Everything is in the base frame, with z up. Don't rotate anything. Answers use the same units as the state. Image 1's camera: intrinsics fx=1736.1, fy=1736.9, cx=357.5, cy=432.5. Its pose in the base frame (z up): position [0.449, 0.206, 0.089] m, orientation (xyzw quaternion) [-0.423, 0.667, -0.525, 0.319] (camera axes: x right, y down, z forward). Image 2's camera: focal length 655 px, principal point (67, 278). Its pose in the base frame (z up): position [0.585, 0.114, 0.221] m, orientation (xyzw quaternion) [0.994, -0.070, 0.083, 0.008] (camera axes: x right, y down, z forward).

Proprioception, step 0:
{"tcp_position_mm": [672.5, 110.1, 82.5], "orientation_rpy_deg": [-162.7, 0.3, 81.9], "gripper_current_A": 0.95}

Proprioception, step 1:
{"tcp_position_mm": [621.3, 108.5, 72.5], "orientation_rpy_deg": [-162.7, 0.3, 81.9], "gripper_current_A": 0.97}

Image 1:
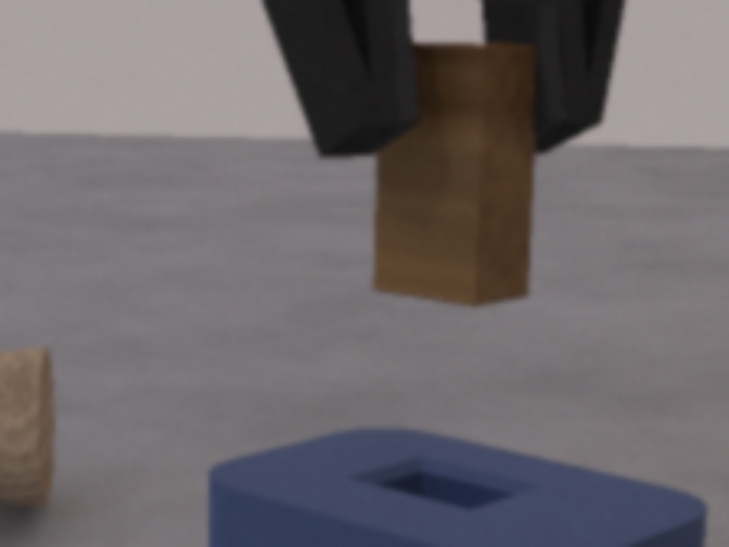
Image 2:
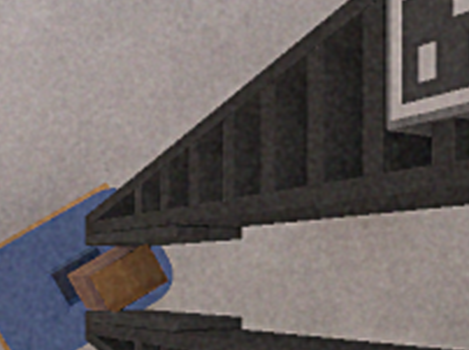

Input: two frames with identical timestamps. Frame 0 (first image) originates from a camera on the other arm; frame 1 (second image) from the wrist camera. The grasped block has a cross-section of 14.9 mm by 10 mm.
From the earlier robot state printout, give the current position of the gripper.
[621.3, 108.5, 72.5]
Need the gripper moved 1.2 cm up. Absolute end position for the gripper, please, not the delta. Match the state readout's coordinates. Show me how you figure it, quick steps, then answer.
Now at [621.3, 108.5, 72.5]
Move by [0.0, 0.0, 12.0]
x: 621.3 + 0.0 = 621.3
y: 108.5 + 0.0 = 108.5
z: 72.5 + 12.0 = 84.5
Answer: [621.3, 108.5, 84.5]
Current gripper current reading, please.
0.97 A
